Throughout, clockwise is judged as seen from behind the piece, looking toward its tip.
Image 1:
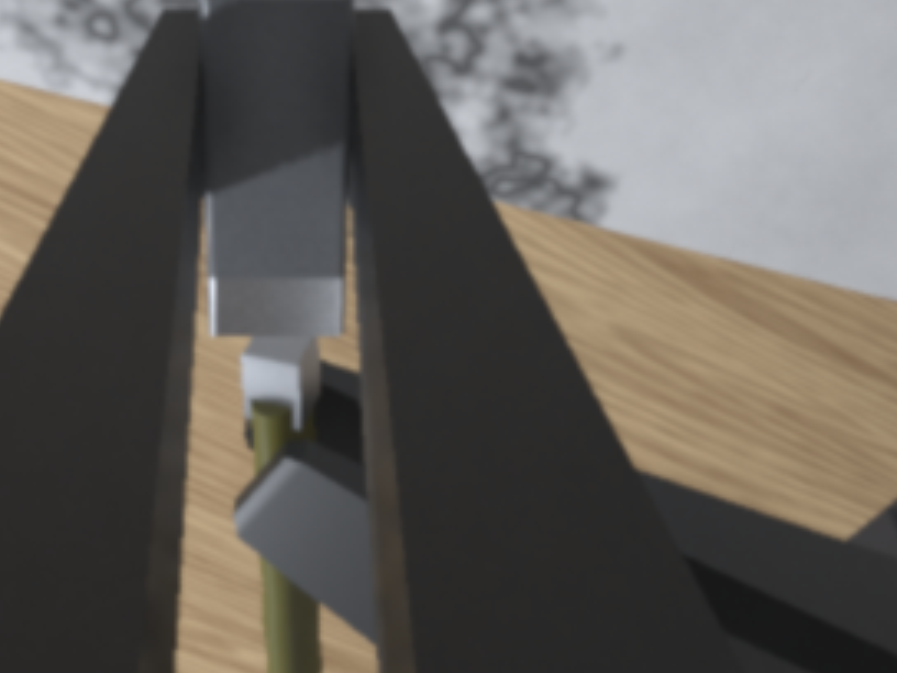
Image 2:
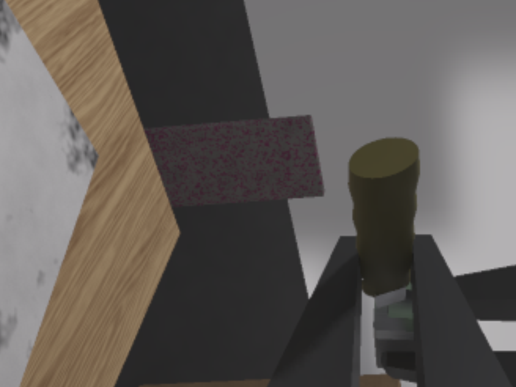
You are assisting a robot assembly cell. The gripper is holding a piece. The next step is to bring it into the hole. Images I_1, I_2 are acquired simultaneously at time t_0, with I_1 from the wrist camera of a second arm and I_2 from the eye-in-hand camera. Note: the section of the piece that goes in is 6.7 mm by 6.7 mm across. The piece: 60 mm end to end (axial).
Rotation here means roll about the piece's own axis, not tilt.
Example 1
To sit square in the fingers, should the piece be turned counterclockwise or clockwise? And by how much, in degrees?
17° clockwise
